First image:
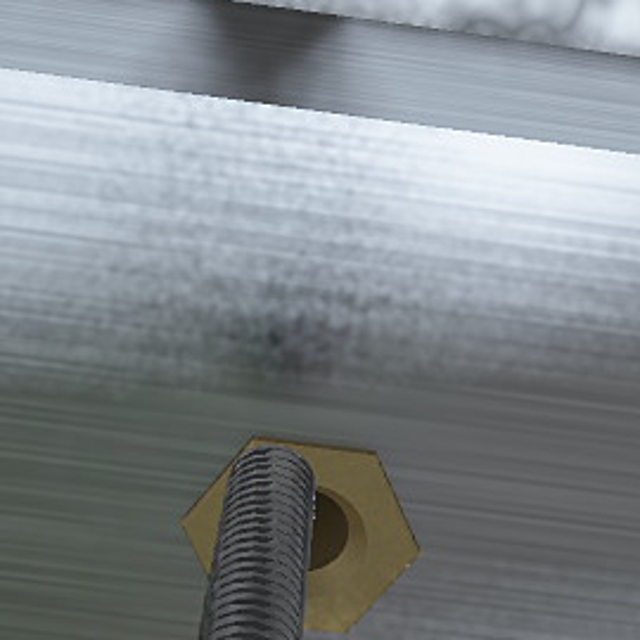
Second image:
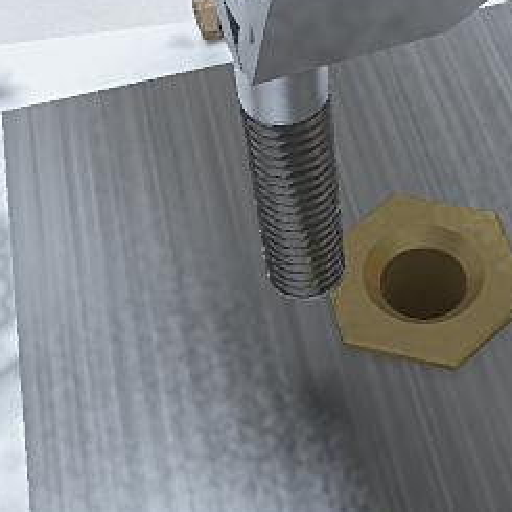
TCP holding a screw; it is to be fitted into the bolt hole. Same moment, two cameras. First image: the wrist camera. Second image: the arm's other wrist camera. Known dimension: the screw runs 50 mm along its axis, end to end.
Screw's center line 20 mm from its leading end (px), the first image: [251, 630]
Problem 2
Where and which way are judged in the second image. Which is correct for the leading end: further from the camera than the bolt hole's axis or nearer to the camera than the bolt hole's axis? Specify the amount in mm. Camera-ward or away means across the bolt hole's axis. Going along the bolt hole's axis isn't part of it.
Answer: Nearer, 6 mm
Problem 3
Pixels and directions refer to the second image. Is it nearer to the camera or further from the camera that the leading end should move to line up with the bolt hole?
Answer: Further
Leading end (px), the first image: [271, 480]
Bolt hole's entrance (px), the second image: [423, 272]
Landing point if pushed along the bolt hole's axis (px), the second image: [314, 328]
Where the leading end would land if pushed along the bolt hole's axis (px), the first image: [278, 421]
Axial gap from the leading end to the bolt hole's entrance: 10 mm
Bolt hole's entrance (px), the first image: [300, 541]
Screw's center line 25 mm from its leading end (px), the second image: [285, 98]
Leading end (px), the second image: [306, 270]
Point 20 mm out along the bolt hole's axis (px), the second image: [418, 148]
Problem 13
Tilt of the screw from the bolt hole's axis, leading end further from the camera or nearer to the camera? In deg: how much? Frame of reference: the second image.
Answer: Further, 1°
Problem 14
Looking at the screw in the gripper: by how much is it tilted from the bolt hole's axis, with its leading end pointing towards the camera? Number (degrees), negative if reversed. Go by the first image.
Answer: 1
